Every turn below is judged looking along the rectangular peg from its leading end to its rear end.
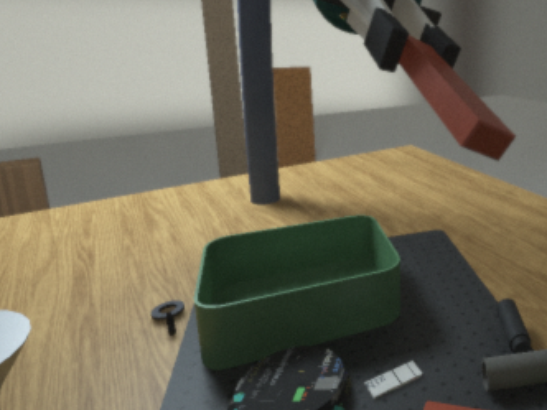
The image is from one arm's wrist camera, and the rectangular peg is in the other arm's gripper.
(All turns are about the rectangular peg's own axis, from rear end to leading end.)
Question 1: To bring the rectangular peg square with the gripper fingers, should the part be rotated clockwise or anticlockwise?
anticlockwise
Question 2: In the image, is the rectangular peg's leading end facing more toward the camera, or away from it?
toward
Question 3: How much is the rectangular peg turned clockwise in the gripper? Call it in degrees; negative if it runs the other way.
12
